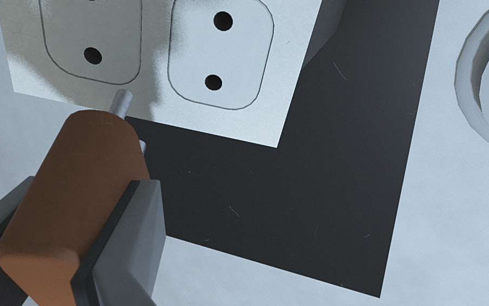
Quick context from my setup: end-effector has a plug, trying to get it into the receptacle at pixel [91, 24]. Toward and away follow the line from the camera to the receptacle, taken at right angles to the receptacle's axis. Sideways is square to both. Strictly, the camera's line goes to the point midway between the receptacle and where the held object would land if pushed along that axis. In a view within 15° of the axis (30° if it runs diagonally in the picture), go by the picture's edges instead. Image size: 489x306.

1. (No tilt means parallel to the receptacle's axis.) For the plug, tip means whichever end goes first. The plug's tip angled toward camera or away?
toward
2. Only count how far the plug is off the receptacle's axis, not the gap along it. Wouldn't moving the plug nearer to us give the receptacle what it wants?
Yes
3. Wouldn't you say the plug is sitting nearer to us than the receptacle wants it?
No
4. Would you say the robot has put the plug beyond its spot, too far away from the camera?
Yes
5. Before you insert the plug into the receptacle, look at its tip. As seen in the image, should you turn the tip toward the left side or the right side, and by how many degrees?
The right side, 8 degrees
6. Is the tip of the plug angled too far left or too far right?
Too far left
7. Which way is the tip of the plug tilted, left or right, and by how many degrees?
Left, 8 degrees
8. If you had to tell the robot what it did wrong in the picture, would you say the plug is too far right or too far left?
I'd say it's too far right.
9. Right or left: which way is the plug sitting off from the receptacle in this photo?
right
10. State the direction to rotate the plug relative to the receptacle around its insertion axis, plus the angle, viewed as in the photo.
clockwise, 11°
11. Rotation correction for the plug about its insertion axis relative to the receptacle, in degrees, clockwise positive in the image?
+11
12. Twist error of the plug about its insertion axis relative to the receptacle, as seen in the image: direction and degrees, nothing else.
counterclockwise 11°
